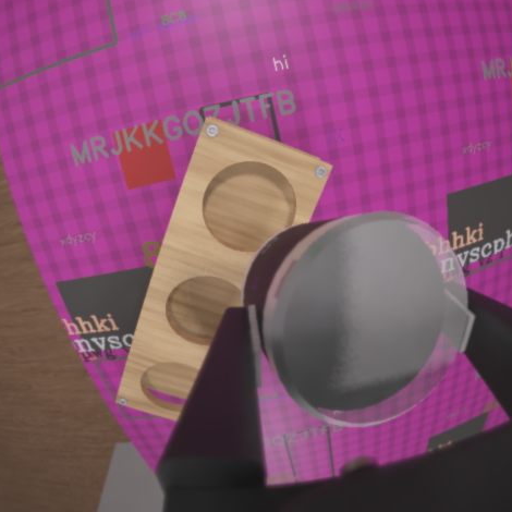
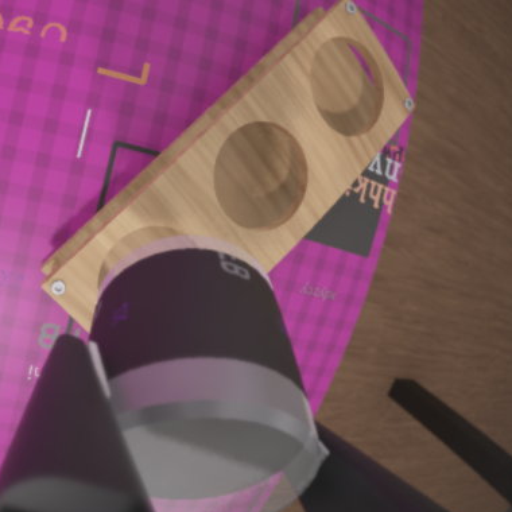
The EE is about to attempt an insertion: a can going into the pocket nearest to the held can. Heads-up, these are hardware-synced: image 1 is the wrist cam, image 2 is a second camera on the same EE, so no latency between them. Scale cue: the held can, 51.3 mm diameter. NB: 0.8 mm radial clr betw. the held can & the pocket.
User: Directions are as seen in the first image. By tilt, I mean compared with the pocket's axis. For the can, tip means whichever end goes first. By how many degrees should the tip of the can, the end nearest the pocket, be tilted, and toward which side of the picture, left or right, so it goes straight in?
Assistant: 11.1° to the right
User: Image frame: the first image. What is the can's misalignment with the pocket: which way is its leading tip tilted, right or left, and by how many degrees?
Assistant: Left, 11.1 degrees
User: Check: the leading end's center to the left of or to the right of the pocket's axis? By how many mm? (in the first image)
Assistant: Right, 13.3 mm
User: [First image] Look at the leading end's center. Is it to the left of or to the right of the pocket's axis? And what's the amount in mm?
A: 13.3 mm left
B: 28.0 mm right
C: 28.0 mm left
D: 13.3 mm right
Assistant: D
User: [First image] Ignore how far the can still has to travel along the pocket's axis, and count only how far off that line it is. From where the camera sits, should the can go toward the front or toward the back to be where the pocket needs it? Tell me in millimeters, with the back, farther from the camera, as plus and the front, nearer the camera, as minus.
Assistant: -15.2 mm
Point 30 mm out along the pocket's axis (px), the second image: (172,304)
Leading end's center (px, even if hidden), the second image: (185,311)
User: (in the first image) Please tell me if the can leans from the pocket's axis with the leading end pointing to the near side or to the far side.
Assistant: Far side
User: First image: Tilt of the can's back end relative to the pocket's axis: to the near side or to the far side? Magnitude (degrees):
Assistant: Near side, 18.4°
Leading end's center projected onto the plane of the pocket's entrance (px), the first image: (280,224)
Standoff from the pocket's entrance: 77.7 mm
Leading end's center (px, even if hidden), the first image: (310,292)
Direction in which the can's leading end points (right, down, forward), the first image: [-0.12, 0.14, 0.98]
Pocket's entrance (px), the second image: (153,281)
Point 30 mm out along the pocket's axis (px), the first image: (253,225)
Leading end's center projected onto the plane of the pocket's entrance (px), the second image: (131,247)
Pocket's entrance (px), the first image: (249,208)
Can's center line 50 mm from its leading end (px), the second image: (191,462)
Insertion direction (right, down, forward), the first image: [-0.04, -0.22, 0.97]
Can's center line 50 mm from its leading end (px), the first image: (373,321)
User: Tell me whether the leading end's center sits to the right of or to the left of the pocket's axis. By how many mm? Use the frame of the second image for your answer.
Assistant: Left, 11.5 mm
